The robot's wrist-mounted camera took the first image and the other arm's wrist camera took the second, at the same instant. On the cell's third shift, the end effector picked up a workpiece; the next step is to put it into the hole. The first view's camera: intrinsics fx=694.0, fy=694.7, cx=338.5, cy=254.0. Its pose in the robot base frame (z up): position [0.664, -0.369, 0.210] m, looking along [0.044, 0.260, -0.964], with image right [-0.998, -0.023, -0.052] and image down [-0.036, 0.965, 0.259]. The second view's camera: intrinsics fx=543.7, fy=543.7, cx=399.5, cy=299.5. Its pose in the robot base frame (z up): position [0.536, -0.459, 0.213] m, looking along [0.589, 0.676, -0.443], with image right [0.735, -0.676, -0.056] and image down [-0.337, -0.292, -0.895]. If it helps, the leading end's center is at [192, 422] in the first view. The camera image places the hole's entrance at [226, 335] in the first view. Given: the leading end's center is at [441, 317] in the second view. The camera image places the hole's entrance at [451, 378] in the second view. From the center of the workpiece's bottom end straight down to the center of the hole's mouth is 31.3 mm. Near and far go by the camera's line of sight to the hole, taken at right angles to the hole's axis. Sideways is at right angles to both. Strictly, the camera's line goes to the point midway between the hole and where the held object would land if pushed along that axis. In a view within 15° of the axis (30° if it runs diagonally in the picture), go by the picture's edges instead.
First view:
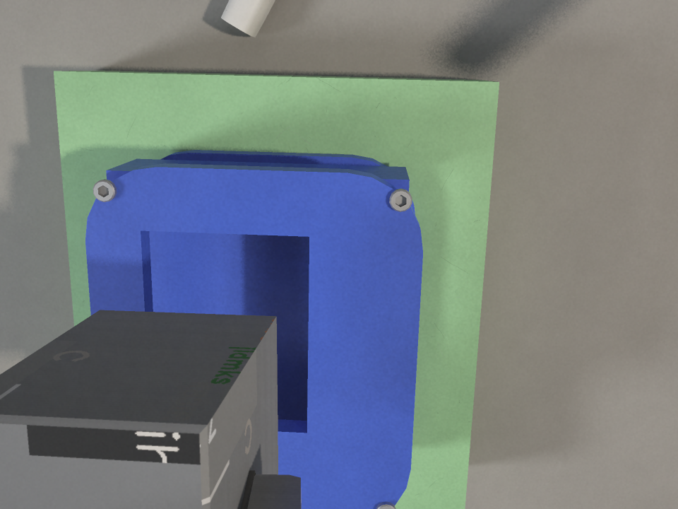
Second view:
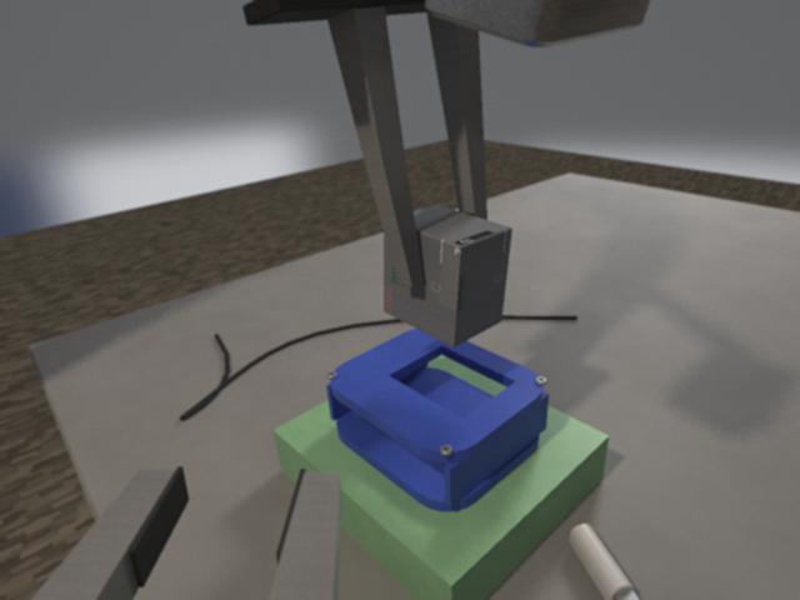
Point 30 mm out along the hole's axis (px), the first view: [193, 393]
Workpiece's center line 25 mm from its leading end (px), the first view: [144, 492]
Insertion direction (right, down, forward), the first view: [0.05, -0.26, 0.96]
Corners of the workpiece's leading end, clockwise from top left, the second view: [386, 312], [432, 292], [499, 323], [453, 347]
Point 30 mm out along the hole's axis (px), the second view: [450, 324]
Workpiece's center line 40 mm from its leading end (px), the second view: [446, 236]
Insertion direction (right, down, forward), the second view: [0.06, 0.89, 0.44]
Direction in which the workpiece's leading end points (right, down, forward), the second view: [-0.02, 0.89, 0.45]
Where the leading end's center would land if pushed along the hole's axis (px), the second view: [443, 374]
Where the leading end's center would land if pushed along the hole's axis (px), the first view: [226, 356]

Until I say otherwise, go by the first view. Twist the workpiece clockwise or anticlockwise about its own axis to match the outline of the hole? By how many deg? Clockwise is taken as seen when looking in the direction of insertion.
Clockwise, 1.2°

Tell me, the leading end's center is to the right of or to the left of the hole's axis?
Right

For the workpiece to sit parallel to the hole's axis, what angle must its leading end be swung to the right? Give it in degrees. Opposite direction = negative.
-3.8

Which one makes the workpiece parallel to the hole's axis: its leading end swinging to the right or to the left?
Left

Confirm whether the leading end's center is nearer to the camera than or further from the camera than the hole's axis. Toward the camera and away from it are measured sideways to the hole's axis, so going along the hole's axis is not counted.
Further

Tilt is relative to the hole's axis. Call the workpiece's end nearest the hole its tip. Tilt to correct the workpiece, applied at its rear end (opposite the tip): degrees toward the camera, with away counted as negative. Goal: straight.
-1.7°

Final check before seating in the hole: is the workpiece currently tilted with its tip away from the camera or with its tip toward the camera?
It is tilted with its tip 1.7° away from the camera.

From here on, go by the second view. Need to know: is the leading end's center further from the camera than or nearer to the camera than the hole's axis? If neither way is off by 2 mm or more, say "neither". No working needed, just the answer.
Further

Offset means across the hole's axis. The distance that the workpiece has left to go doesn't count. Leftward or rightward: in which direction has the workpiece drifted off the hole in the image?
Leftward

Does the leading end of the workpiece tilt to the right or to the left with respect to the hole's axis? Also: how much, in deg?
Left, 4.1°

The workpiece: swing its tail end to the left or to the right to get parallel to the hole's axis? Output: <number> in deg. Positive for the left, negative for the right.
4.1
